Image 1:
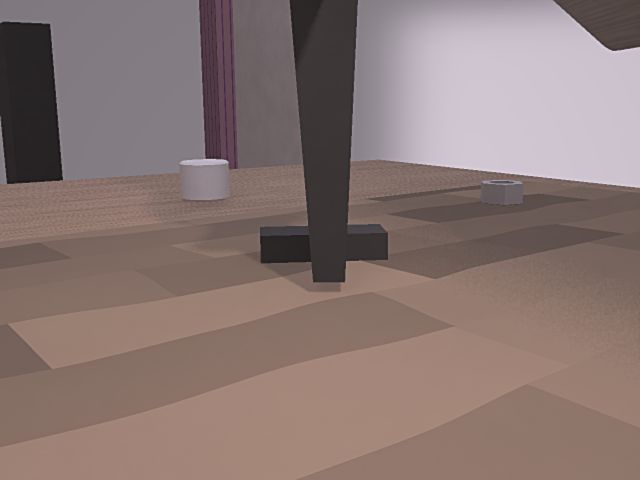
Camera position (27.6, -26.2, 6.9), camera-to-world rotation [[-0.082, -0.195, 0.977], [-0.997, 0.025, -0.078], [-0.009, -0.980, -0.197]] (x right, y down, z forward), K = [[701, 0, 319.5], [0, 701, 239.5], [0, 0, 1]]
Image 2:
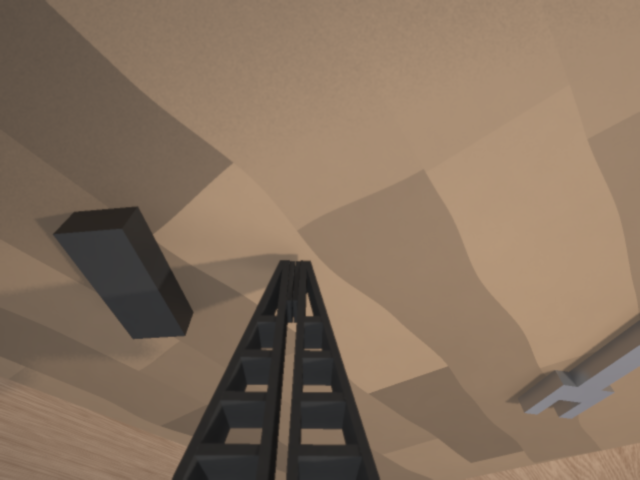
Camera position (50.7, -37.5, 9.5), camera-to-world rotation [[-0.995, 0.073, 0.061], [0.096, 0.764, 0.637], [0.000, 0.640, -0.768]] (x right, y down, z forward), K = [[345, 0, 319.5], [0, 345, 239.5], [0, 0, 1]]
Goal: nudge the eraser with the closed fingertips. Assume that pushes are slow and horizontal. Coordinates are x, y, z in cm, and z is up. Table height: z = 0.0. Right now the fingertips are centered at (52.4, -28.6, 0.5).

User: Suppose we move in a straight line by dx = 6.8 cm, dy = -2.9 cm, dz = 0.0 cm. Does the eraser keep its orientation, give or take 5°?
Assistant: No

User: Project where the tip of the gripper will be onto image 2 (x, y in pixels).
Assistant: (74, 222)

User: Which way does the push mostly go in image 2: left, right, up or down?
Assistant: left

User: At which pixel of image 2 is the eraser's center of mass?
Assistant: (135, 279)

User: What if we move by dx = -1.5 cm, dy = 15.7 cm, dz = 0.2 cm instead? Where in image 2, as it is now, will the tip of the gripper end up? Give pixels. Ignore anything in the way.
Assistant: (351, 443)

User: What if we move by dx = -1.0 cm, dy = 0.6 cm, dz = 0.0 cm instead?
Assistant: (324, 281)

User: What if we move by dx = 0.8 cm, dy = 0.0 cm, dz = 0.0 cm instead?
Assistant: (274, 273)

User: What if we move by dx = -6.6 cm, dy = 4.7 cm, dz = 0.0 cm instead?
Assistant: (458, 336)
